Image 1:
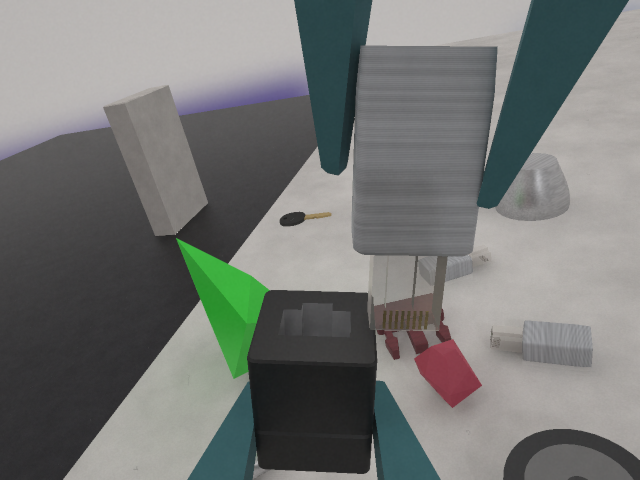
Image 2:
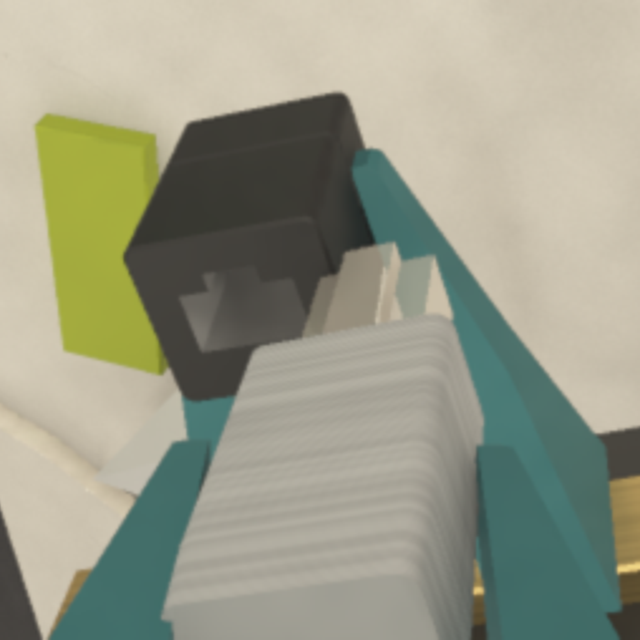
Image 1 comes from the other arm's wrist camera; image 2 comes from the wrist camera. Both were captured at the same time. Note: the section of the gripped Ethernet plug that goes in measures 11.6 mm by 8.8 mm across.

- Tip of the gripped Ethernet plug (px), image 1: [401, 320]
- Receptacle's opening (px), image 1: [315, 322]
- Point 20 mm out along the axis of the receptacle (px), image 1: [314, 220]
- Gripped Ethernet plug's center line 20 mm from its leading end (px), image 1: [410, 212]
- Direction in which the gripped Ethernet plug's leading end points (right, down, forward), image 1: [-0.01, 0.92, 0.38]
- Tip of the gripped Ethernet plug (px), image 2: [386, 294]
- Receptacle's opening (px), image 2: [246, 315]
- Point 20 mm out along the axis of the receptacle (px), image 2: [201, 461]
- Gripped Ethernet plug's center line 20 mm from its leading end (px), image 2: [359, 421]
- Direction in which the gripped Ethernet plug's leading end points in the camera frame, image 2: [0.14, -0.33, 0.93]
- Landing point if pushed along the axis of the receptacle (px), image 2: [387, 289]
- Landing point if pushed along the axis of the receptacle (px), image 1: [401, 324]
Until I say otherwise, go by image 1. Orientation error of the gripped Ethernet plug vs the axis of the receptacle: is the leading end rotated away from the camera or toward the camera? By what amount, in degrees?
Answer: 6 deg toward
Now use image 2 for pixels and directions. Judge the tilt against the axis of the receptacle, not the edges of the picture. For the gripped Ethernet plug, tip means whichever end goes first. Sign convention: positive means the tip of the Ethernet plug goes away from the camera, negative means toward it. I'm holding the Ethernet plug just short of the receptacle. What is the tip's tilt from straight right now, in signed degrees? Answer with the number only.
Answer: 6
